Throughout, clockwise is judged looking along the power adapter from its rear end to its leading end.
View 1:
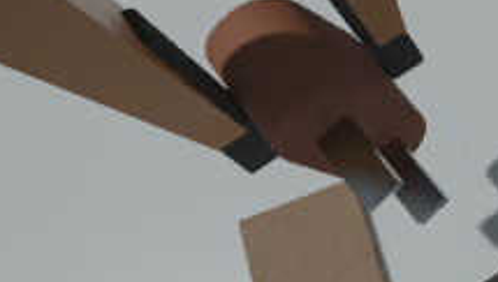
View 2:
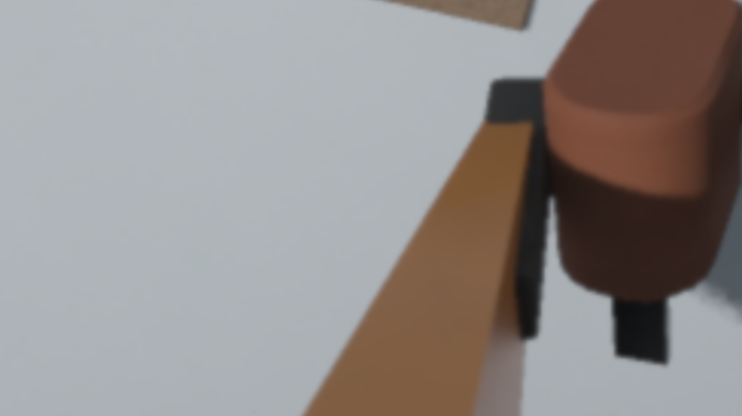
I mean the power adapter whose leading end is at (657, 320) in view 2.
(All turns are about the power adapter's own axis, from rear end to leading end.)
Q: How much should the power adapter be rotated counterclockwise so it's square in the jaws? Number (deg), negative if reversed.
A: 16.3
